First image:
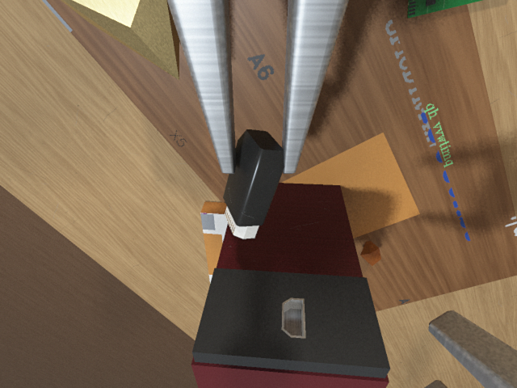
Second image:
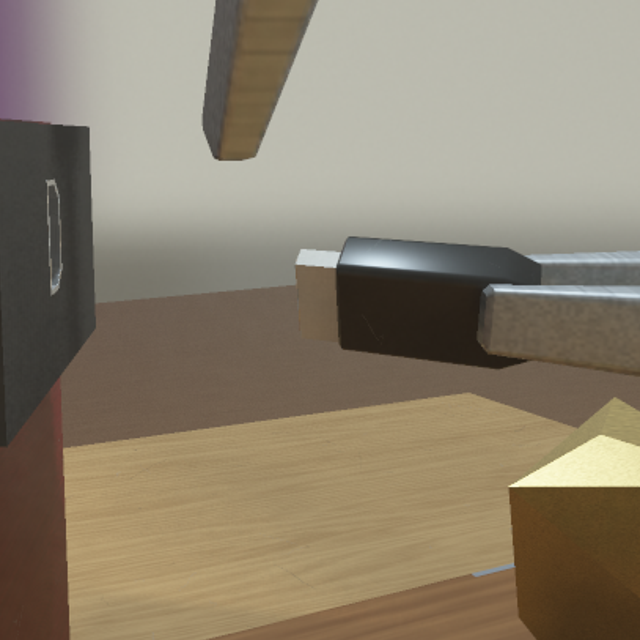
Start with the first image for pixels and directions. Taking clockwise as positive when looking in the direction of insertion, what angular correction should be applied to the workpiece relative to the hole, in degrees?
28°
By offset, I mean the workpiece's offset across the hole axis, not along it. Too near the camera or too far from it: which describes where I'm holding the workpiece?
Too far from it.
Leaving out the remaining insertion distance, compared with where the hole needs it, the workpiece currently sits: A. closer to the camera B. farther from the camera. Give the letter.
B
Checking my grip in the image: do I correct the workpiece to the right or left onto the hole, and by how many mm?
Right, 28.2 mm
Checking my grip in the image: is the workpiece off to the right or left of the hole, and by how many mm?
Left, 28.2 mm
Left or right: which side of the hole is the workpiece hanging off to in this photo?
left
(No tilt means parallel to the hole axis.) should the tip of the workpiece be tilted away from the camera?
yes
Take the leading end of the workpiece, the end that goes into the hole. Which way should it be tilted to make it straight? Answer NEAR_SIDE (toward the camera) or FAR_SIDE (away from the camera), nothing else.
FAR_SIDE
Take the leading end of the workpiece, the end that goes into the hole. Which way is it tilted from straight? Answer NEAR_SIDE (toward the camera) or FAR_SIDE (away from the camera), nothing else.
NEAR_SIDE
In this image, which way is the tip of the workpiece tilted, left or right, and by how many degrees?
Left, 16 degrees
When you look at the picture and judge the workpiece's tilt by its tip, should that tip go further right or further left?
The tip should go further right.
